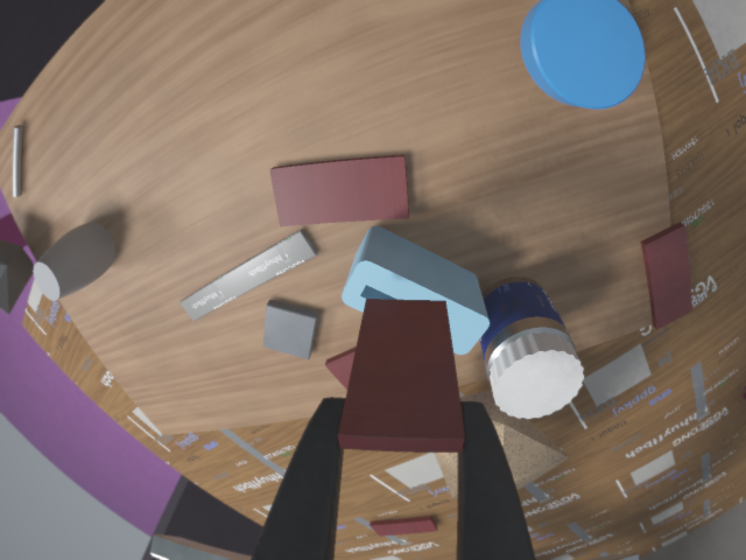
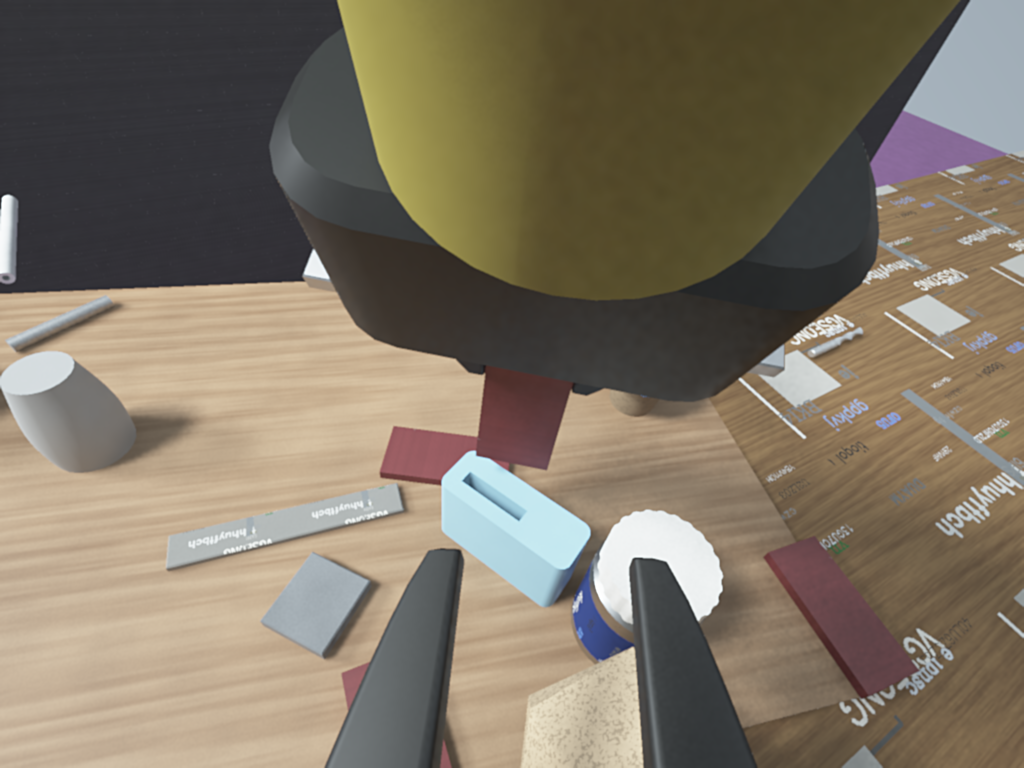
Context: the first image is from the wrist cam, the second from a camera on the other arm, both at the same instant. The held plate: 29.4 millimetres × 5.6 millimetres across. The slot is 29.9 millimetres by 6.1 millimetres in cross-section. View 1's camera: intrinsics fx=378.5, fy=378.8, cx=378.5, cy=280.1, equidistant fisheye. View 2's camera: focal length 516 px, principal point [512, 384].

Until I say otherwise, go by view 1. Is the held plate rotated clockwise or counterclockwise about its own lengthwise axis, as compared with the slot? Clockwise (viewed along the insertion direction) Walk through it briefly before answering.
Across its leading end, its midline runs from [366, 304] to [445, 306]
Matched to the slot, that would run from [370, 289] to [440, 321]
So it's rolled about 27° counterclockwise
Answer: counterclockwise
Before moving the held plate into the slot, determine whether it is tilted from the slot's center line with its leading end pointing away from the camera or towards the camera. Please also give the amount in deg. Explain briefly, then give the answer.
Leading end at [405, 305]
50 mm back along its center line: [402, 404]
If it were straight, that would be at [399, 406]
The difference has a component of 2.4 px towards the camera
At about 2.55 px/mm, that's 2.4 / 2.55 = 0.9 mm
Its rear end leans asin(0.9 / 50) = 1° that way, so its leading end points away from the camera
Answer: away, 1°
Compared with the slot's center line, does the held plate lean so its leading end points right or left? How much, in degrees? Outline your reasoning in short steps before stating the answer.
Leading end at [405, 305]
50 mm back along its center line: [402, 404]
If it were straight, that would be at [399, 406]
The difference has a component of 2.6 px right
At about 3.81 px/mm, that's 2.6 / 3.81 = 0.7 mm
Its rear end leans asin(0.7 / 50) = 1° that way, so its leading end points left
Answer: left, 1°
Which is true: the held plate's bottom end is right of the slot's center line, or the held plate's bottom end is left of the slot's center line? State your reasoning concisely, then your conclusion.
Leading end at [405, 305], slot at [395, 305]
Gap along the axis ≈ 15.2 mm
Pushed straight in, it lands at [406, 285]
Its miss has a component of 10.0 px right
Scale that way ≈ 2.43 px/mm
Offset = 10.0 / 2.43 = 4.1 mm
Answer: right
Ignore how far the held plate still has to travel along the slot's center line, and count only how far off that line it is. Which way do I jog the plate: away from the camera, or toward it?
away
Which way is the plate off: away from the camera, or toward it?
toward
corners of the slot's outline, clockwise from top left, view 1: [366, 284], [430, 314], [423, 324], [360, 295]
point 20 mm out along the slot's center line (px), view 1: [392, 333]
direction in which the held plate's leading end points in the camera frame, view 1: [0.07, -0.46, 0.89]
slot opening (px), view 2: [493, 495]
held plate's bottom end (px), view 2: [512, 458]
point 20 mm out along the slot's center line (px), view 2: [497, 468]
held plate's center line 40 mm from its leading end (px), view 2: [525, 391]
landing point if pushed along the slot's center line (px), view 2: [508, 478]
